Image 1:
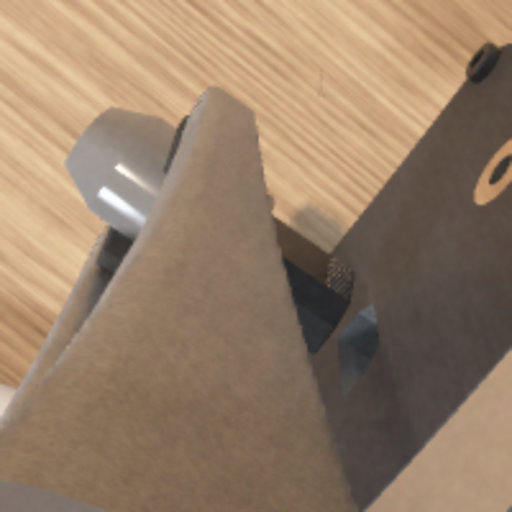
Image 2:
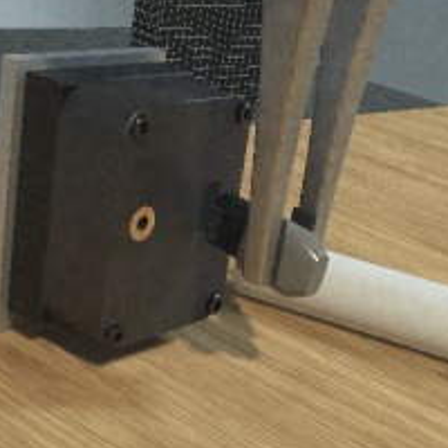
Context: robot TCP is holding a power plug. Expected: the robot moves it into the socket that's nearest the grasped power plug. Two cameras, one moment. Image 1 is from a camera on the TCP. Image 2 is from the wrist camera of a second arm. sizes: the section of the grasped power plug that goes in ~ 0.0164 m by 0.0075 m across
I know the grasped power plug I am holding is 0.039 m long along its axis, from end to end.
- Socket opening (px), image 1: [357, 345]
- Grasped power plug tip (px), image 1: [336, 309]
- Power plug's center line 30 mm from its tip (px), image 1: [143, 174]
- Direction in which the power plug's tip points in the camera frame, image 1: [0.82, 0.58, -0.02]
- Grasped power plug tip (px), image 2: [216, 218]
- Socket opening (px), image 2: [209, 209]
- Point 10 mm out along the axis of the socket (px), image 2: [234, 219]
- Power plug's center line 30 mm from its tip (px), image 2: [293, 262]
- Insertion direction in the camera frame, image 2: [-0.75, -0.36, 0.55]
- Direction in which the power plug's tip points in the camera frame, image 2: [-0.74, -0.47, 0.48]
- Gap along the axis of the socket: 5 mm
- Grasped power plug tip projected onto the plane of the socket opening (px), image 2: [203, 212]
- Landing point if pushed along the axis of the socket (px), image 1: [368, 329]
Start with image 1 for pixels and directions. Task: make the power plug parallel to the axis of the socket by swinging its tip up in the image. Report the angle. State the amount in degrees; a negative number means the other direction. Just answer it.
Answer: +1
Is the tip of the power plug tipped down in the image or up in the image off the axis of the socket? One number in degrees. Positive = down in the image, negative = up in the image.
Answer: +1
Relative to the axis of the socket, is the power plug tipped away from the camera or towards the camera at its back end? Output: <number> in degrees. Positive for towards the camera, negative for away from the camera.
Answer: -8
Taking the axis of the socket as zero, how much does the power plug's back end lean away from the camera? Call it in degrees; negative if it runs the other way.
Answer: +8
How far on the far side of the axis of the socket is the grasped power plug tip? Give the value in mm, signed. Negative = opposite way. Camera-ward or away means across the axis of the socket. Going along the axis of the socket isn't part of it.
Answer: 0
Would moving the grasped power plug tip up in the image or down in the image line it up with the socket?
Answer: Down
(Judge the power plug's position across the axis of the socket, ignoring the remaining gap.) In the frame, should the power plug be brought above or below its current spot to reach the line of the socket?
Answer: Below
